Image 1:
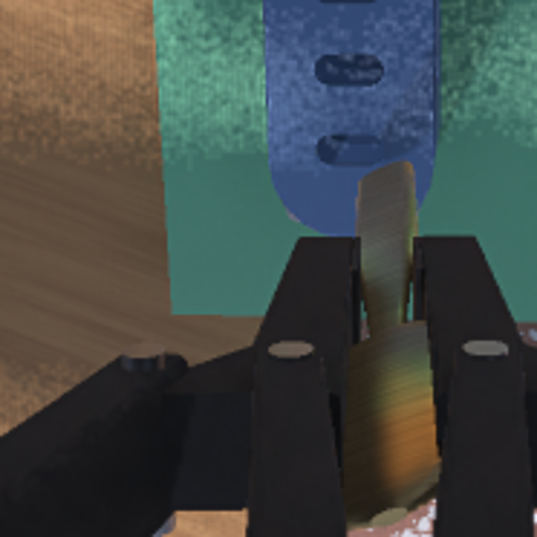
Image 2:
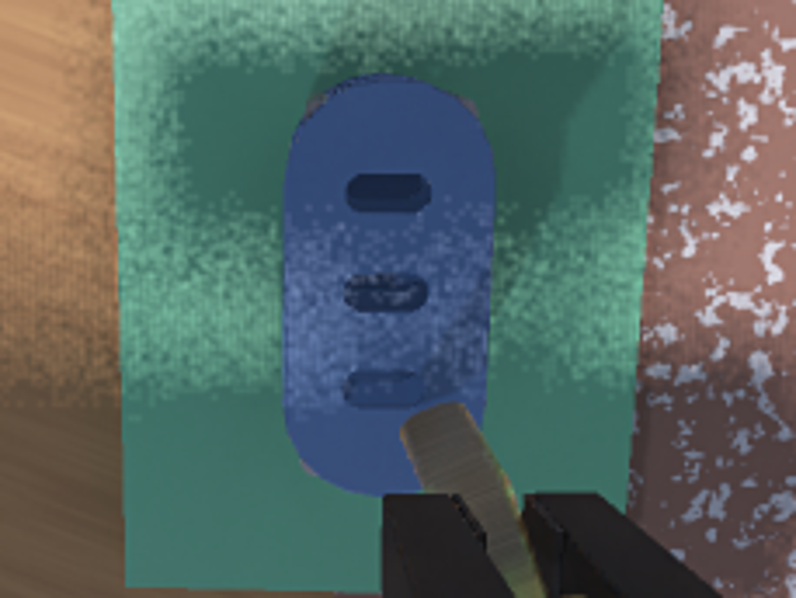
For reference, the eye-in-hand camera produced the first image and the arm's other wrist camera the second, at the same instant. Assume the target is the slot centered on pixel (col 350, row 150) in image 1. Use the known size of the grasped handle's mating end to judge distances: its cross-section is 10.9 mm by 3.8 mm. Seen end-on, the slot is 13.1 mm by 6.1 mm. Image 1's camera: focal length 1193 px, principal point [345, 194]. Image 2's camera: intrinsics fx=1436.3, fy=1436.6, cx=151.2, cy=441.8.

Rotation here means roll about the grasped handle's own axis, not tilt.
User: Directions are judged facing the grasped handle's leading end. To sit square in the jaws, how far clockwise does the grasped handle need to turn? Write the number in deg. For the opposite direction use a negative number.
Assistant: -24
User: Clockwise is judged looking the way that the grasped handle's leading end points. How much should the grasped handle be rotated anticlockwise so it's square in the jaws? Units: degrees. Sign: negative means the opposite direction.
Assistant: -24
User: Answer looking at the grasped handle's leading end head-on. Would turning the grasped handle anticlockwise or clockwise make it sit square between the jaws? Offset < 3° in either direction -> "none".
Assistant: anticlockwise
